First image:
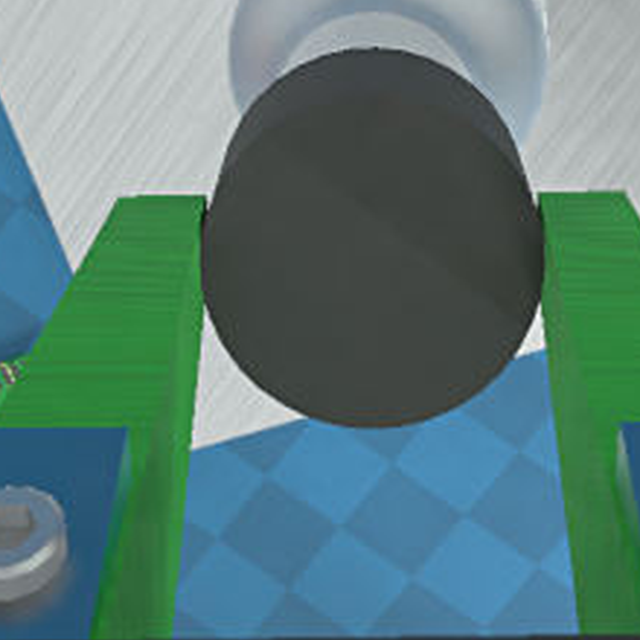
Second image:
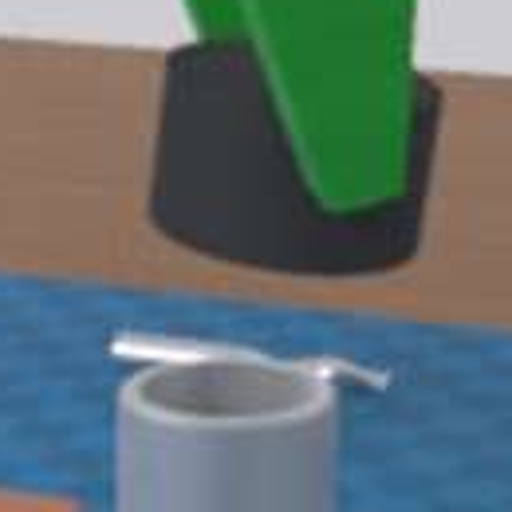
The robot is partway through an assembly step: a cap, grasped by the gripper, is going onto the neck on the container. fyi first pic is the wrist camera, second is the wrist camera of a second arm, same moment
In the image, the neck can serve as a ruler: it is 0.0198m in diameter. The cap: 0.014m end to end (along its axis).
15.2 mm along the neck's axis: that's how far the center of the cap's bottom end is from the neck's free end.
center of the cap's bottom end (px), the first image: (371, 196)
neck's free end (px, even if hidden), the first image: (361, 169)
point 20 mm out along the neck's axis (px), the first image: (336, 273)
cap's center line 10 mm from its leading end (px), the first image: (372, 240)
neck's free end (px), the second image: (228, 388)
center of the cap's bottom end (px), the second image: (282, 230)
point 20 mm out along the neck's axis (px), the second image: (230, 173)
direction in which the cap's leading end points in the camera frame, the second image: [-0.14, 0.96, 0.25]
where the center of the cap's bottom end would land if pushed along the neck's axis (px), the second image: (280, 393)
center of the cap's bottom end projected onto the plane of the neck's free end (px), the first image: (386, 125)

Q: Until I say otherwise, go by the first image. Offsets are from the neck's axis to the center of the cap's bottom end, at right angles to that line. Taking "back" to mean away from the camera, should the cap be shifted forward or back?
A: back

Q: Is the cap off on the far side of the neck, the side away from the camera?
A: No

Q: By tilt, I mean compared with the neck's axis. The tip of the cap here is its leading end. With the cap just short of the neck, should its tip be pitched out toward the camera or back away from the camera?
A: Out toward the camera

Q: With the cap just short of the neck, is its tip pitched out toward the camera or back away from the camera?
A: Back away from the camera

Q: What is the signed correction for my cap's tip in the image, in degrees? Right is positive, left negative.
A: 4°

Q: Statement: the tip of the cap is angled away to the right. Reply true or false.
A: false

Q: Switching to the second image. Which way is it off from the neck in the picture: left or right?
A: Right
